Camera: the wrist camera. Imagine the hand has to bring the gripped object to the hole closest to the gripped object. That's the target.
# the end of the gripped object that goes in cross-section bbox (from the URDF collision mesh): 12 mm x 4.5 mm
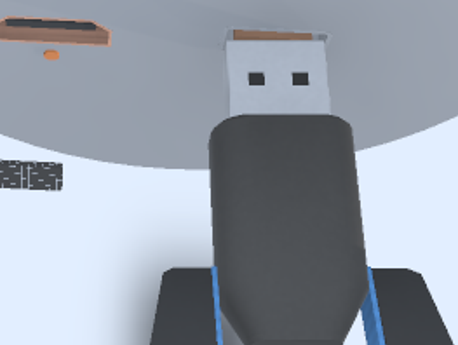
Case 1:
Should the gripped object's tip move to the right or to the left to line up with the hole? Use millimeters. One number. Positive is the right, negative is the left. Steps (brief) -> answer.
Tip at (272, 49), hole at (274, 42)
Gap along the axis ≈ 0.5 mm
Pushed straight in, it lands at (272, 46)
Its miss has a component of 2.1 px to the left
Scale that way ≈ 8.2 px/mm
Offset = 2.1 / 8.2 = 0.3 mm
So: 0.3

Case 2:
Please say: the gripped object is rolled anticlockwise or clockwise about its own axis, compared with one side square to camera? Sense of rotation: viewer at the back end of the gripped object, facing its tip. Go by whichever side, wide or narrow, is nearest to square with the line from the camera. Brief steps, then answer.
Across its tip, its midline runs from (224, 49) to (320, 49)
Square to the camera, that would run from (223, 55) to (321, 43)
So it's rolled about 12° clockwise
So: clockwise

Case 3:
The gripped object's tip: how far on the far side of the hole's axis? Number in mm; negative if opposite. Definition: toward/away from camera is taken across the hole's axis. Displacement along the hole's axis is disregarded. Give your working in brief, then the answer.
Tip at (272, 49), hole at (274, 42)
Gap along the axis ≈ 0.5 mm
Pushed straight in, it lands at (272, 46)
Its miss has a component of 3.8 px further from the camera
Scale that way ≈ 4.4 px/mm
Offset = 3.8 / 4.4 = 0.9 mm
So: 0.9
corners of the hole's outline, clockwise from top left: (227, 28), (328, 34), (319, 55), (221, 50)
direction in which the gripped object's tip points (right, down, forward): [0.00, -0.93, 0.37]
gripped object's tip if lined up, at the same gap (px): (274, 45)
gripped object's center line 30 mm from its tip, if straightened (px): (276, 277)
